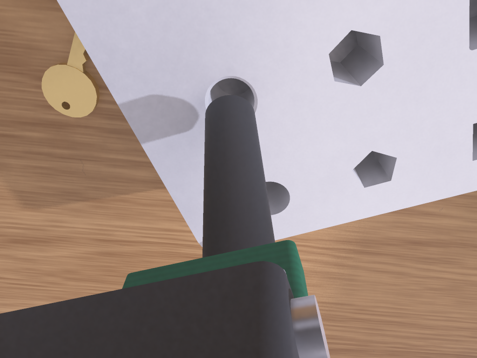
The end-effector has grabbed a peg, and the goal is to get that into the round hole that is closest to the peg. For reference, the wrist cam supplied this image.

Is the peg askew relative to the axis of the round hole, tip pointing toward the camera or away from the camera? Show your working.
If it were straight, the peg would be seen about 22° from end-on
It's seen about 35° from end-on
Its back end leans 35 - 22 = 13° away from the camera, so its tip points toward the camera
Answer: Toward

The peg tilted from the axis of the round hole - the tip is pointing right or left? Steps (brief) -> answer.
Tip at (229, 112)
30 mm back along its center line: (235, 190)
If it were straight, that would be at (222, 166)
The difference has a component of 15.4 px right
At about 4.59 px/mm, that's 15.4 / 4.59 = 3.4 mm
Its back end leans asin(3.4 / 30) = 7° that way, so its tip points left
Answer: Left
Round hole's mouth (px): (231, 102)
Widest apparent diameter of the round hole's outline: 47 px
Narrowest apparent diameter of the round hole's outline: 44 px
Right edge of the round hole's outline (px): (254, 105)
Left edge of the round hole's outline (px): (208, 99)
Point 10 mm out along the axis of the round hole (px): (229, 115)
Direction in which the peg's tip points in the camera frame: [-0.06, -0.72, 0.69]

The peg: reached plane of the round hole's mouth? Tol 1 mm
No
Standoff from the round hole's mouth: 8.2 mm
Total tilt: 14 degrees
